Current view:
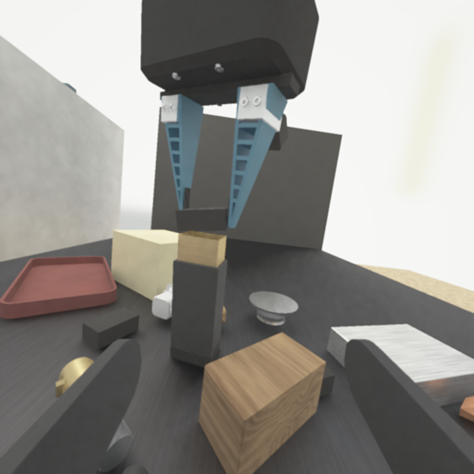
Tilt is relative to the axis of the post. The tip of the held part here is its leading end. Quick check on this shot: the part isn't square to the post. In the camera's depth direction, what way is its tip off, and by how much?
Toward the camera, 3°

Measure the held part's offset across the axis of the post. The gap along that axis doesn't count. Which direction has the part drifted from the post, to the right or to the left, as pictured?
It has drifted to the right.

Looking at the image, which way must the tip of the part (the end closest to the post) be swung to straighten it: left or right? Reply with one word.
left
